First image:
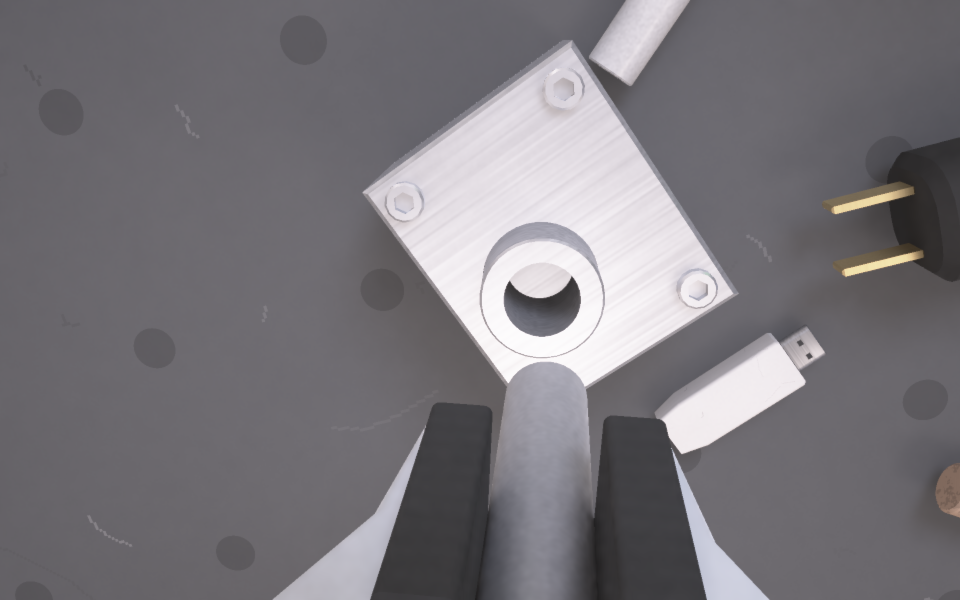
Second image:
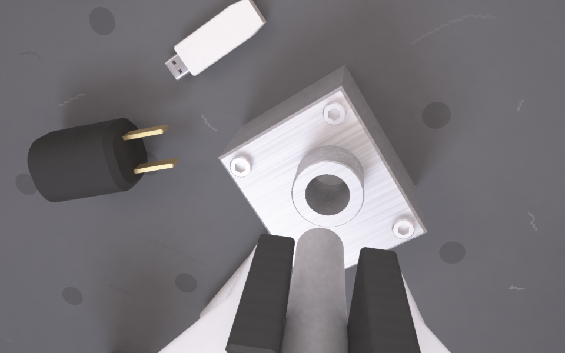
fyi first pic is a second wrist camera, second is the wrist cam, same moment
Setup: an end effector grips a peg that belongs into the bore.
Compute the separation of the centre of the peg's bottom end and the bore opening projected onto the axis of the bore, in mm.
34.9 mm
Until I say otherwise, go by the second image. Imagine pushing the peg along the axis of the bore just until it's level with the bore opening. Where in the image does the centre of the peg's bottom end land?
(328,186)
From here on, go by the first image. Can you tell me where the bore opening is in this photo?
(542,300)
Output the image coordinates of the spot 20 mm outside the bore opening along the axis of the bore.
(544,340)
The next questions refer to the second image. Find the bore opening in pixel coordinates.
(327,195)
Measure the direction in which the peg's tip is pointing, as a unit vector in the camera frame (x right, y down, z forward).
[0.10, -0.33, 0.94]
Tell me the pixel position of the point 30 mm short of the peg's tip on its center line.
(315,334)
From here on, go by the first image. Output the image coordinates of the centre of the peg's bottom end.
(546,398)
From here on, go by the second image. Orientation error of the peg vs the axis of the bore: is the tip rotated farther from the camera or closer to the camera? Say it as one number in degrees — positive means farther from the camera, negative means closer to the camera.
3
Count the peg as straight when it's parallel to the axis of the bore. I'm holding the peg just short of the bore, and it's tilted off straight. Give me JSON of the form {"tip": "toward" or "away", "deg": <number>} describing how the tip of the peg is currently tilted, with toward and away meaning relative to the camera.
{"tip": "away", "deg": 3}
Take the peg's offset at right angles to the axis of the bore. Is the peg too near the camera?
Yes
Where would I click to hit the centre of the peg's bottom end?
(319,249)
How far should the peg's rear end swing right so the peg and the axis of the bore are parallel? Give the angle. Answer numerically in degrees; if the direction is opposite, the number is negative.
-2
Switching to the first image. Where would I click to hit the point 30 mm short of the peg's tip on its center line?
(539,538)
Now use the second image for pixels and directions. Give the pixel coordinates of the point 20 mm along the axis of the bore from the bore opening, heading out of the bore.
(322,228)
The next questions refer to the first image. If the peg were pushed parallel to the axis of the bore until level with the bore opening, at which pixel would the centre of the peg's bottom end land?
(540,315)
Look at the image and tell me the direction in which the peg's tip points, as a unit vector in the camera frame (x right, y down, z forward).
[0.10, -0.33, 0.94]
